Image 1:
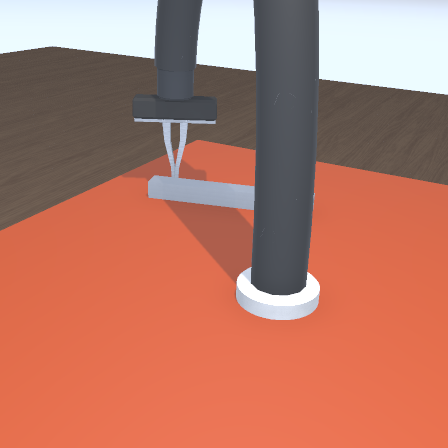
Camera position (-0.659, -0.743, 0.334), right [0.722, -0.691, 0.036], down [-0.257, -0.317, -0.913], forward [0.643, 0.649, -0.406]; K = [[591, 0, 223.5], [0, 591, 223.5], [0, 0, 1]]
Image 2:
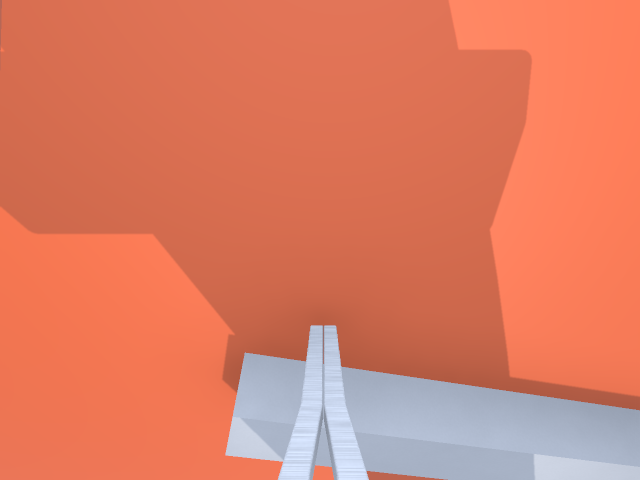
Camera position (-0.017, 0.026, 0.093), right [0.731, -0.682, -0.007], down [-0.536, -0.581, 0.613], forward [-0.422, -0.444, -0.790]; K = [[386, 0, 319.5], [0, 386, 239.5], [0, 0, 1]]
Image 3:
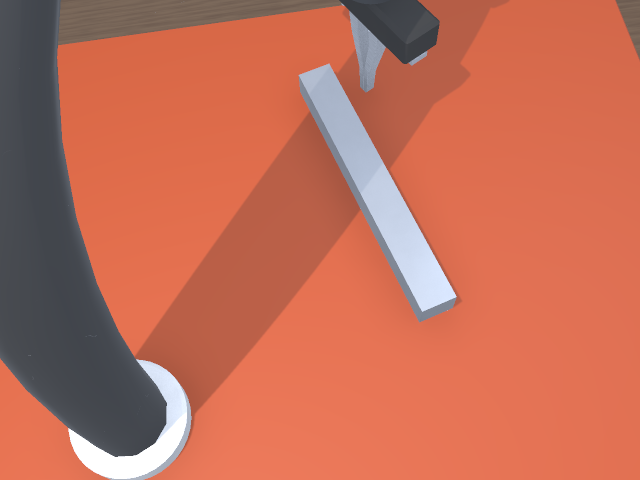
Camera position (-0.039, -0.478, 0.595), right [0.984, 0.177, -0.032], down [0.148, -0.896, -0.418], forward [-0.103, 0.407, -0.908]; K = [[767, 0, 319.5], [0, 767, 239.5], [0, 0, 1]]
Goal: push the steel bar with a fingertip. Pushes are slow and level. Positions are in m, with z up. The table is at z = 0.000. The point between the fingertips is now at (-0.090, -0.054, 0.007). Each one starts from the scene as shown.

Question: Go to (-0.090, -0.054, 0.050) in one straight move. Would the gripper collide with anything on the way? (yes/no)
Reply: no

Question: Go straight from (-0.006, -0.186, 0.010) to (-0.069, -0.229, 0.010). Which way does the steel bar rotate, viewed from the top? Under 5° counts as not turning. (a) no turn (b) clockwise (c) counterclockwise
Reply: b

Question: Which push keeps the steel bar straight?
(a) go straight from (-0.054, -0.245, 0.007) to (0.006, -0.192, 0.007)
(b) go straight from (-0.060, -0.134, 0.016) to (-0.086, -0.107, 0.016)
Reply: (b)

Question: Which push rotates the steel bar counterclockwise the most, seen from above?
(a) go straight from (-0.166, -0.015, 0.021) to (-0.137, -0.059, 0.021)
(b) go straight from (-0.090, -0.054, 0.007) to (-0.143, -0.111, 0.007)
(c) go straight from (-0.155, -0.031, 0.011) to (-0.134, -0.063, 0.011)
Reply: (b)

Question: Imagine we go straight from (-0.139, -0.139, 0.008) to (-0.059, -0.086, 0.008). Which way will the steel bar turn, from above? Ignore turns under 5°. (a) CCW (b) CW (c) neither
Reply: b

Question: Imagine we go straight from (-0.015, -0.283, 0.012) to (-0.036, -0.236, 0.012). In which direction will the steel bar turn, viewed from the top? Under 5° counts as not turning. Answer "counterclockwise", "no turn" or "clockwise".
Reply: no turn
